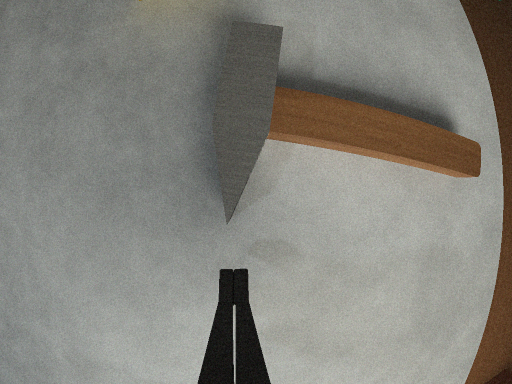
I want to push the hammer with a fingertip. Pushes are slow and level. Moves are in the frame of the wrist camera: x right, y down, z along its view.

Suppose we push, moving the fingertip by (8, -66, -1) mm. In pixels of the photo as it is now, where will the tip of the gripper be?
(250, 144)

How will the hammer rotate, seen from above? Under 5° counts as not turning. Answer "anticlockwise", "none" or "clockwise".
clockwise
